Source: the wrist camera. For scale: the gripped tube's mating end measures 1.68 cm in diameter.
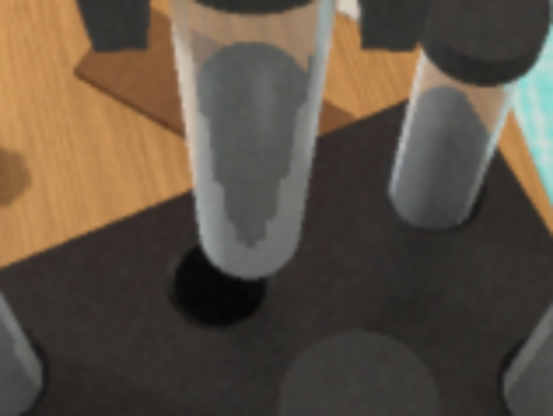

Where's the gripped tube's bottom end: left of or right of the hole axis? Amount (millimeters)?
right, 6 mm
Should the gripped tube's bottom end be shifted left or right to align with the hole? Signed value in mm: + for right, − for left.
-6
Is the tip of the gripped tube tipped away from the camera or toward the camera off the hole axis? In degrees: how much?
away, 8 degrees
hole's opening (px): [220, 279]
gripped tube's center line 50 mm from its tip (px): [251, 129]
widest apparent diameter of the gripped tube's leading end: 89 px
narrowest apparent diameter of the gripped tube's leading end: 85 px
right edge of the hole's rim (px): [267, 277]
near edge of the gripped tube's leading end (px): [251, 274]
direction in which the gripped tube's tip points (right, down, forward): [-0.01, 0.38, 0.92]
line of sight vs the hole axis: 21 degrees
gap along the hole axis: 22 mm
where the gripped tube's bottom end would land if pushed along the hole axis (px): [250, 277]
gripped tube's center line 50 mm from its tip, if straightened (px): [248, 79]
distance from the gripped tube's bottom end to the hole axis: 6 mm
